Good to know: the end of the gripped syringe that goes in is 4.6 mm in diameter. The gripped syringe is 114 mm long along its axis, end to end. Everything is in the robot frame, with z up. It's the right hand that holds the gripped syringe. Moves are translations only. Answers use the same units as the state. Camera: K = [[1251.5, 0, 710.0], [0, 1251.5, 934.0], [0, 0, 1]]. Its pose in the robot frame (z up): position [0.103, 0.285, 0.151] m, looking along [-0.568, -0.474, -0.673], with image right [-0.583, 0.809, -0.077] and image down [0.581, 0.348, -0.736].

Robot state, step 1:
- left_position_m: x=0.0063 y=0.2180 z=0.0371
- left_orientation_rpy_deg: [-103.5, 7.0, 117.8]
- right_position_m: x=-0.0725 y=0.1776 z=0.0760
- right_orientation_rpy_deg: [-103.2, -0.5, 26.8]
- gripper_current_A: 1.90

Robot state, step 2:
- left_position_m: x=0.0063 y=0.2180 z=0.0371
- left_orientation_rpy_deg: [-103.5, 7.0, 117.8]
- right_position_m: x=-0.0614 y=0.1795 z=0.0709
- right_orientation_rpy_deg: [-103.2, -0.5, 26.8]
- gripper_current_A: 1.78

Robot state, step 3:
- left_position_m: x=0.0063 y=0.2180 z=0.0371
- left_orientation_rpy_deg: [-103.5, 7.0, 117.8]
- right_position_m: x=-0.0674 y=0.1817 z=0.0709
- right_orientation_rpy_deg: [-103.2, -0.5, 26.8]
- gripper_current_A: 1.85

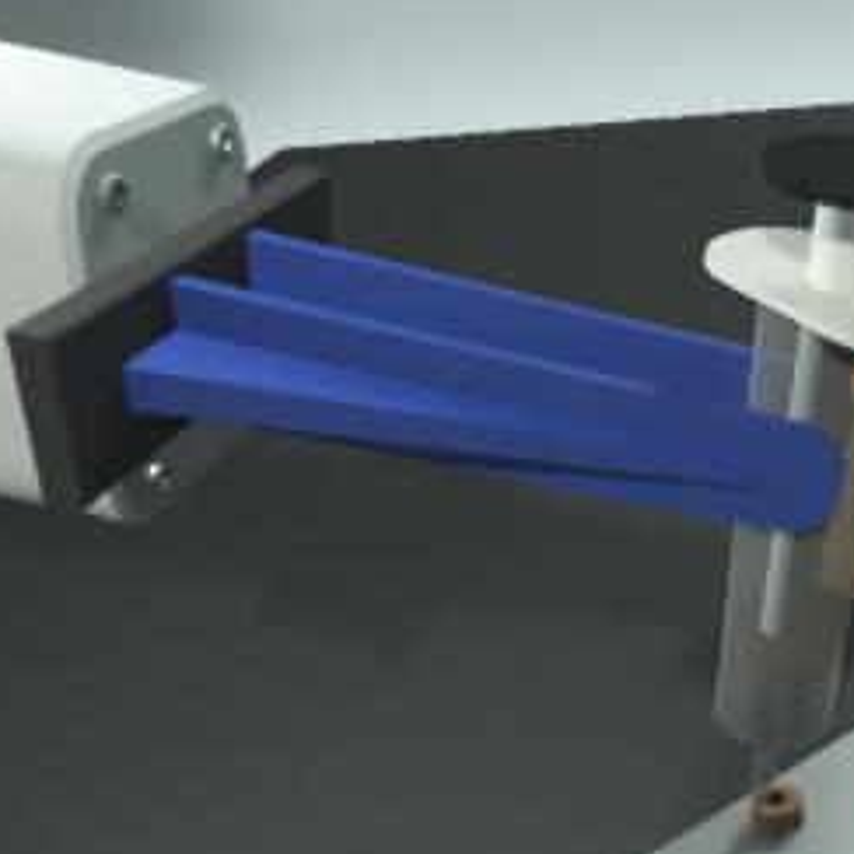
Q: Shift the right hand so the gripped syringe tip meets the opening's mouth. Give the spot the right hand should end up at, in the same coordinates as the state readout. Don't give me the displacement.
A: x=-0.0689 y=0.1847 z=0.0705
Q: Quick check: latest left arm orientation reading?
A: [-103.5, 7.0, 117.8]
